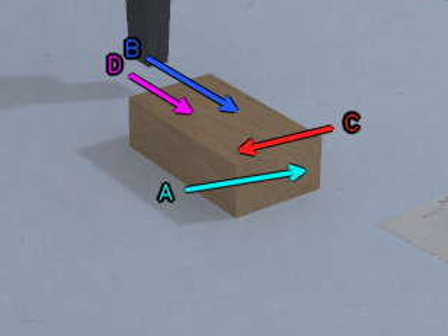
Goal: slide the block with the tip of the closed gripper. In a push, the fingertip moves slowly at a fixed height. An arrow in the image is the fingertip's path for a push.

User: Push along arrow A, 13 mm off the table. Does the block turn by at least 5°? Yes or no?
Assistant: Yes
